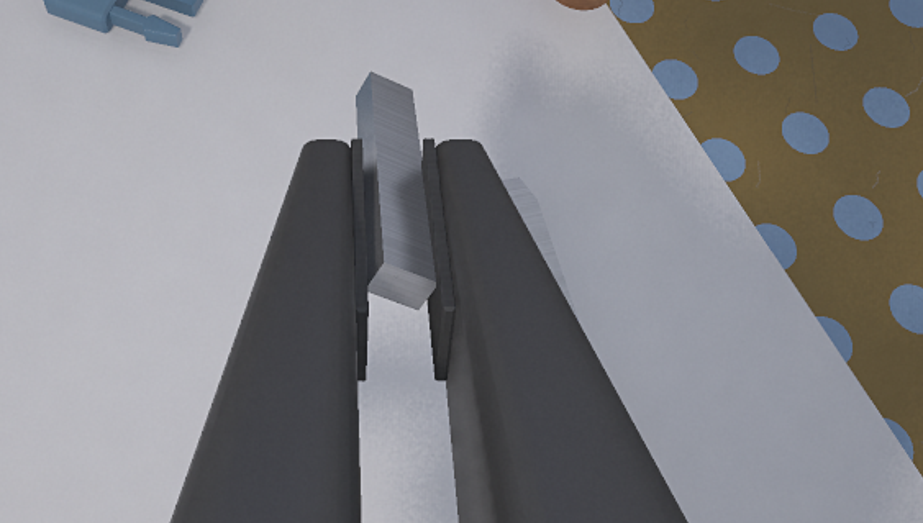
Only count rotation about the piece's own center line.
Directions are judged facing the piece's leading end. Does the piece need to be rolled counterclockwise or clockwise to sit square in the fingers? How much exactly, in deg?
clockwise, 26°
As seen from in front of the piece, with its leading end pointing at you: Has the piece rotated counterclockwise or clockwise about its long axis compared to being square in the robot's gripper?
counterclockwise
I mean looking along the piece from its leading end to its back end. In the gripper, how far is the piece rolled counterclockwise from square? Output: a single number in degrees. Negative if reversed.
26
